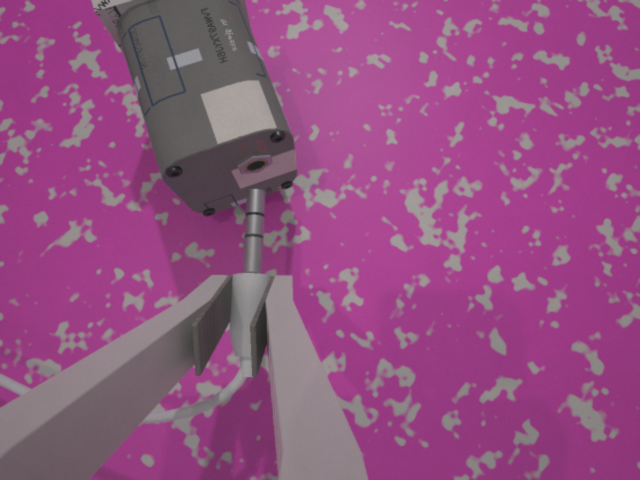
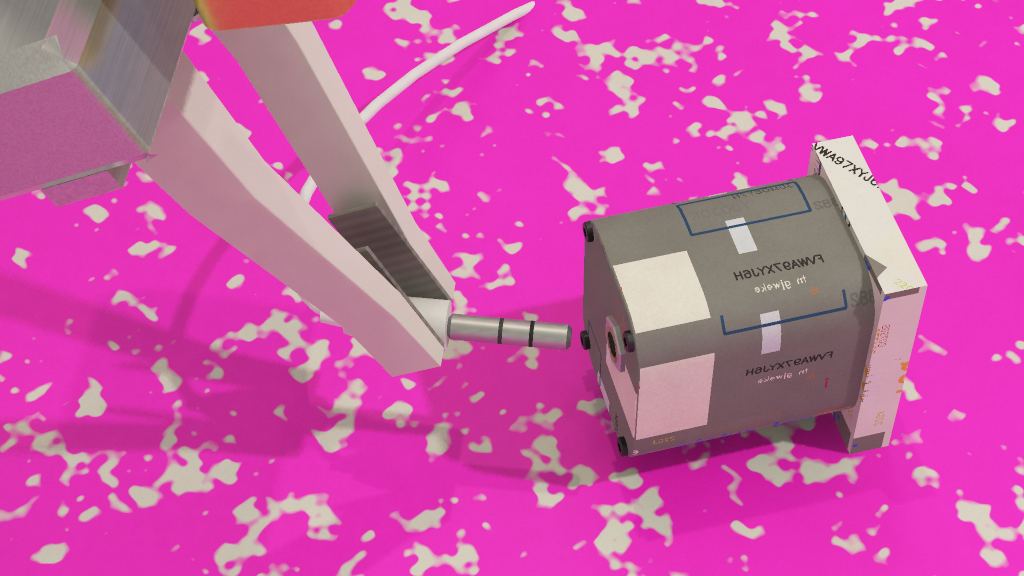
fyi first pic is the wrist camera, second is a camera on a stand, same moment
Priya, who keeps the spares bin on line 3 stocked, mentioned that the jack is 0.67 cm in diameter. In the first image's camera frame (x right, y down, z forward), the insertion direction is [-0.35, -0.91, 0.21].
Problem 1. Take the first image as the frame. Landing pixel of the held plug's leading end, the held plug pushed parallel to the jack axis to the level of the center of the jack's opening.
(247, 165)
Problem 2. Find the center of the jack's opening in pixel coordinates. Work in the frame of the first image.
(256, 165)
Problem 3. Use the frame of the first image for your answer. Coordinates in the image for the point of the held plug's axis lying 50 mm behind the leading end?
(249, 339)
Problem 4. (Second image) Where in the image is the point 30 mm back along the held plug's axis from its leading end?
(448, 326)
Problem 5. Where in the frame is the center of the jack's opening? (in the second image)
(612, 344)
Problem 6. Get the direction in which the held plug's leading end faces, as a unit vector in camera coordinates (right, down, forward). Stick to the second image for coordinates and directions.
[0.99, 0.09, -0.07]
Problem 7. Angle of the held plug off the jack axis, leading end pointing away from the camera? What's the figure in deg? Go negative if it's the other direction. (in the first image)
1
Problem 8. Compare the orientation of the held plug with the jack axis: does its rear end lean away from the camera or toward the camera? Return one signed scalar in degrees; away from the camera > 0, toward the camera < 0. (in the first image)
-1
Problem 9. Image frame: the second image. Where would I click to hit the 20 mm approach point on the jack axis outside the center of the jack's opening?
(532, 361)
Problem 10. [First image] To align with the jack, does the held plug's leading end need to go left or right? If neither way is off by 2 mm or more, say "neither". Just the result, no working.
Right
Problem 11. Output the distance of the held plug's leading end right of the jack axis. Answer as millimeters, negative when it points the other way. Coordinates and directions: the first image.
-2.8
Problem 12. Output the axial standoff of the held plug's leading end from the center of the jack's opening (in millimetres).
9.6 mm
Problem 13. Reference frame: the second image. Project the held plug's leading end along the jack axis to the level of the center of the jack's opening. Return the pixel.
(609, 329)
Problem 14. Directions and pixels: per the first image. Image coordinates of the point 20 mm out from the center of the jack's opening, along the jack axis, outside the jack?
(274, 216)
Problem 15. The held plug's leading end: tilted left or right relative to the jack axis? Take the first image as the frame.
Right
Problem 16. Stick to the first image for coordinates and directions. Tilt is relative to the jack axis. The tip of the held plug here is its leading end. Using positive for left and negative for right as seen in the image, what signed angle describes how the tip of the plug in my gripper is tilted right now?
-21°
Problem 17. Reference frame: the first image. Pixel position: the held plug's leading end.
(256, 189)
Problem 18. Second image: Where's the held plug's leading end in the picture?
(571, 337)
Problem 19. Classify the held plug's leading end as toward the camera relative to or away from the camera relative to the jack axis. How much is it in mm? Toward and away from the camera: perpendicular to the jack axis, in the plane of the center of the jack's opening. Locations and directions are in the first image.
Toward, 2.5 mm
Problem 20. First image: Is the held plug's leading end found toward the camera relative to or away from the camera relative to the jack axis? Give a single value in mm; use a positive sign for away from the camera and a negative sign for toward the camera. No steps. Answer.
-2.5
